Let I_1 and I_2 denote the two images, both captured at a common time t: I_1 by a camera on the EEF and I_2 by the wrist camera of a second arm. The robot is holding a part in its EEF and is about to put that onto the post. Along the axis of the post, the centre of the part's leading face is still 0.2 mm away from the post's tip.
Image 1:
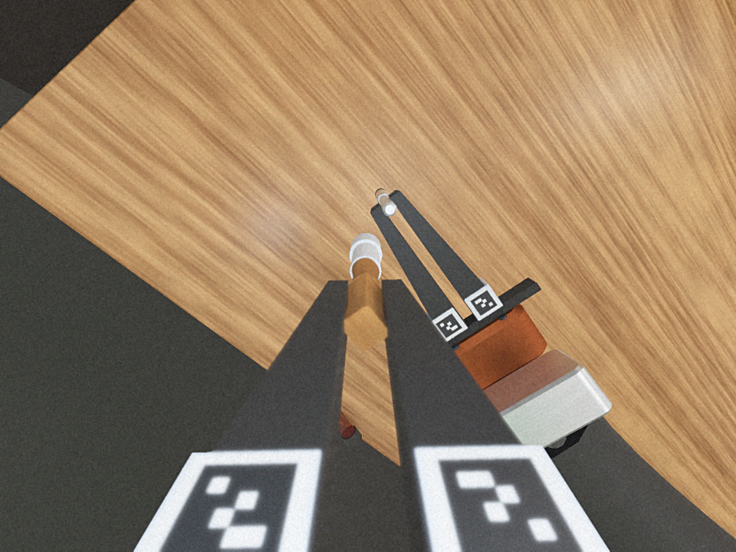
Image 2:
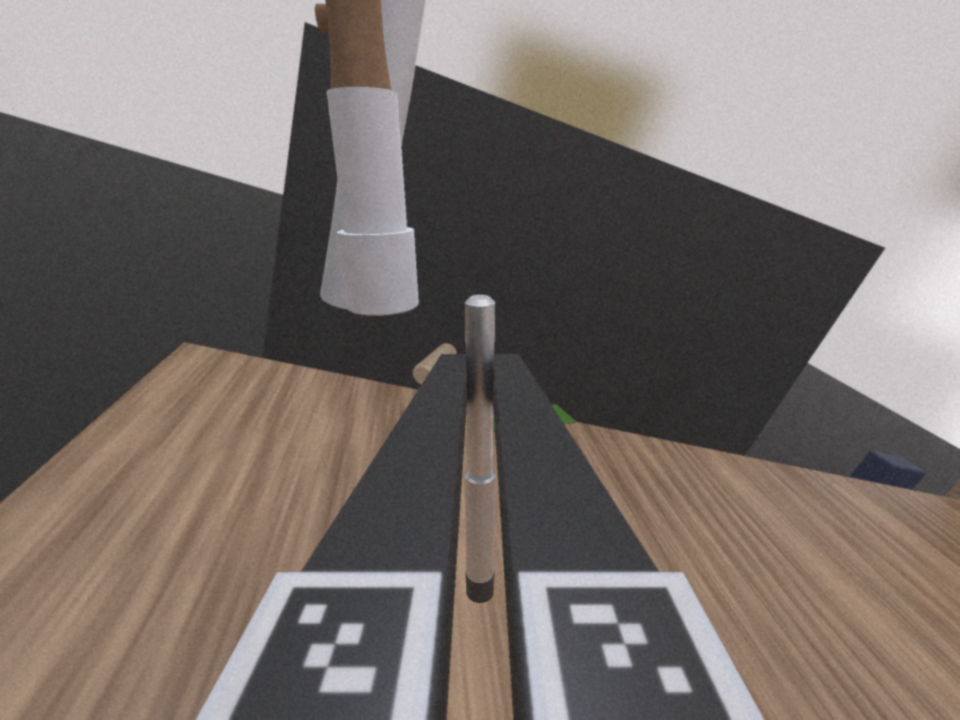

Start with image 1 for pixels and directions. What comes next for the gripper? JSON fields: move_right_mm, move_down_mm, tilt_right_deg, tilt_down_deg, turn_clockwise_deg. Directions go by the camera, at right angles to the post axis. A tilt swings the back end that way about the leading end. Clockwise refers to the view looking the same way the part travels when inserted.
{"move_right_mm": 12.6, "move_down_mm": -20.0, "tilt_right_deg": 0, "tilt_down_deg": 0, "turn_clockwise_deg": 0}
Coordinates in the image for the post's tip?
[390, 209]
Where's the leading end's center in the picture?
[365, 247]
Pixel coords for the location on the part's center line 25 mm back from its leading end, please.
[365, 260]
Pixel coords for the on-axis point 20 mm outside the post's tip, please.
[393, 215]
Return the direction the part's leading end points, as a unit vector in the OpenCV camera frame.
[0.00, -0.32, 0.95]
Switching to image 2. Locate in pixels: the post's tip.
[480, 297]
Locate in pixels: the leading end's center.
[383, 305]
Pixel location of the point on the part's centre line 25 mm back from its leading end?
[371, 188]
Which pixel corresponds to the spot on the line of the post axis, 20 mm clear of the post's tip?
[480, 212]
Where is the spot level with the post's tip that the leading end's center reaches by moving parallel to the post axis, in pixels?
[383, 306]
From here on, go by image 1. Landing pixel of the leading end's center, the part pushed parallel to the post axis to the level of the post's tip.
[365, 247]
